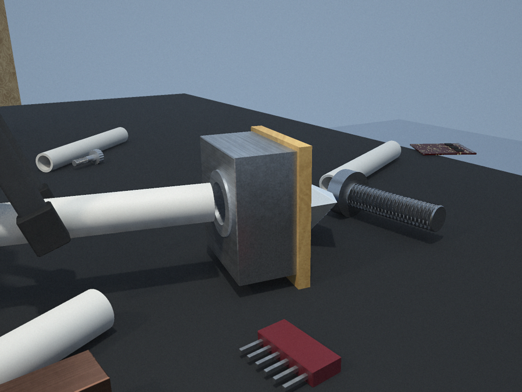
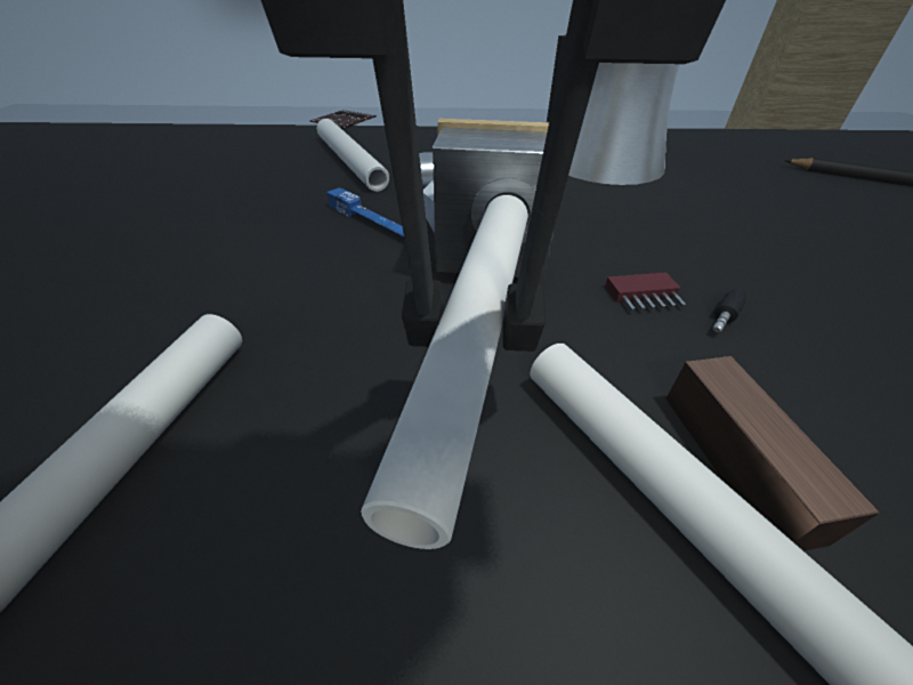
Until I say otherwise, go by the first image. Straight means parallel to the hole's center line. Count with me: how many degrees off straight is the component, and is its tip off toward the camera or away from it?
6 degrees, toward the camera.
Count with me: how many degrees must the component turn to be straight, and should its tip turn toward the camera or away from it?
6 degrees, away from the camera.
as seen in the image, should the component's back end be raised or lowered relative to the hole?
it should be lowered.
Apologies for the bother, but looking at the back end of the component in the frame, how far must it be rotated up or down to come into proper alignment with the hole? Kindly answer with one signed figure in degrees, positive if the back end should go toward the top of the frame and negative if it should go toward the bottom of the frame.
-2°
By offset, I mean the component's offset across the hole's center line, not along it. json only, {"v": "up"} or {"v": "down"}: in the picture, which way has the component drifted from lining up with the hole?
{"v": "up"}
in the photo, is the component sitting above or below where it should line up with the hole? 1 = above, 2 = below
1
